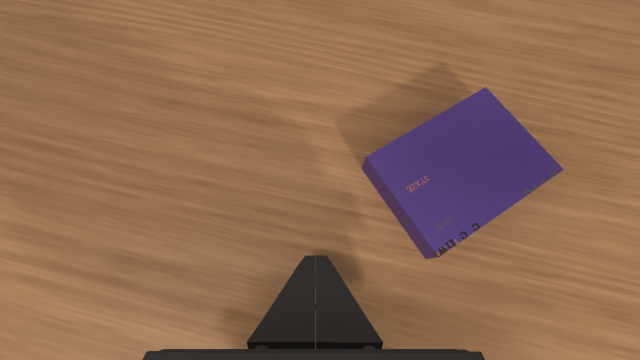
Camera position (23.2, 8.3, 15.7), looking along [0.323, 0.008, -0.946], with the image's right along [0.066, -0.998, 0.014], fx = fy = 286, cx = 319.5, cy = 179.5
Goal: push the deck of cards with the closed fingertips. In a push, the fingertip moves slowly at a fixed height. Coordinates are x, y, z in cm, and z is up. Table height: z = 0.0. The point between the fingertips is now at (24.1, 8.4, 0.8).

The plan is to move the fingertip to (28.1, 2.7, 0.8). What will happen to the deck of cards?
It slides along with almost no turn.

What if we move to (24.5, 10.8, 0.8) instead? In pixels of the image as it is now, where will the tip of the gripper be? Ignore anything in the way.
(270, 245)

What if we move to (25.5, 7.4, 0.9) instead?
(337, 231)

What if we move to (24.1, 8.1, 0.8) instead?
(320, 258)

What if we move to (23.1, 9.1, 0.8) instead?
(300, 277)

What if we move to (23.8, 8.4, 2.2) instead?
(315, 261)

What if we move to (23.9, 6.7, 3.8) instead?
(358, 261)

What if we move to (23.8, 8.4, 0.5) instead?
(315, 264)
